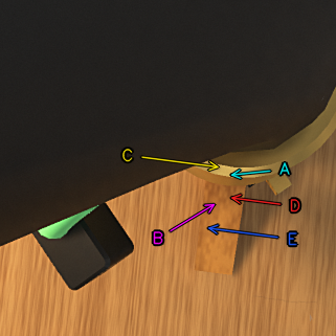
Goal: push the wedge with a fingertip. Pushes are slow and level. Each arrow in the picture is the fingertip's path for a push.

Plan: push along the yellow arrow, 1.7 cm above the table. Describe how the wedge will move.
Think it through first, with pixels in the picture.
The push goes from (141, 157) to (217, 166).
In the picture, it goes mostly right.
The center of mass is at (223, 197).
The push's line passes above the center of mass.
Pushing right, above the center of mass, turns it clockwise.
Answer: It slides, and turns clockwise by about 20° (seen from above).
